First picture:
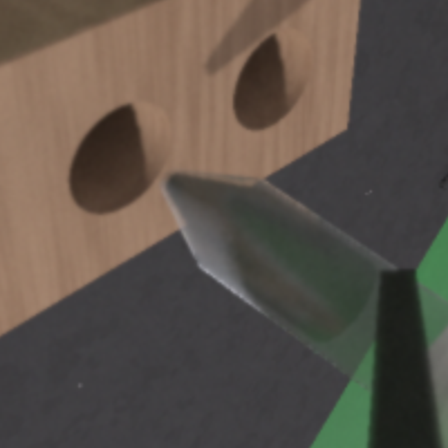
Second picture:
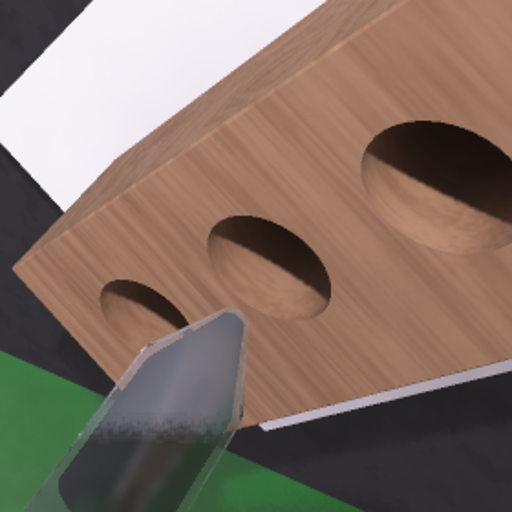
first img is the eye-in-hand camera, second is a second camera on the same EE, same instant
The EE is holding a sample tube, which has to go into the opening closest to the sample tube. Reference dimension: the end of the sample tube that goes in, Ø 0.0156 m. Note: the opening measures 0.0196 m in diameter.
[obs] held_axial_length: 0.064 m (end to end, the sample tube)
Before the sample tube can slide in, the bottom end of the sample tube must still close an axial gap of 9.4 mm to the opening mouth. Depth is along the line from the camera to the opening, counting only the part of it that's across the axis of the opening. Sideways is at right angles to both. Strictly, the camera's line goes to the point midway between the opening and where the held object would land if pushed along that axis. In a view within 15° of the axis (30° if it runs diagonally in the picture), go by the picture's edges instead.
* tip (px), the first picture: (170, 180)
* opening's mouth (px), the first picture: (122, 159)
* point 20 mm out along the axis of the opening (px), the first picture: (211, 222)
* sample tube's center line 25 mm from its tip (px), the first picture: (289, 263)
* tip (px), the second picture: (235, 317)
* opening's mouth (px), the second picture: (266, 269)
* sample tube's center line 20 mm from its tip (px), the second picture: (166, 420)
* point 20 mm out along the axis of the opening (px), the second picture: (203, 363)
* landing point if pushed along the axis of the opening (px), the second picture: (263, 275)
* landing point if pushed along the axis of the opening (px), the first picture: (129, 151)
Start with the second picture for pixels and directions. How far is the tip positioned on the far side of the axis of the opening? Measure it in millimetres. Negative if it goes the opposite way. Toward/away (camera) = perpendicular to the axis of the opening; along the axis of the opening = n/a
2
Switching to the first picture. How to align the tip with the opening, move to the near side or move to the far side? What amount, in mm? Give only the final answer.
0 mm
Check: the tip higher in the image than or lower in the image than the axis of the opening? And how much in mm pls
2 mm higher
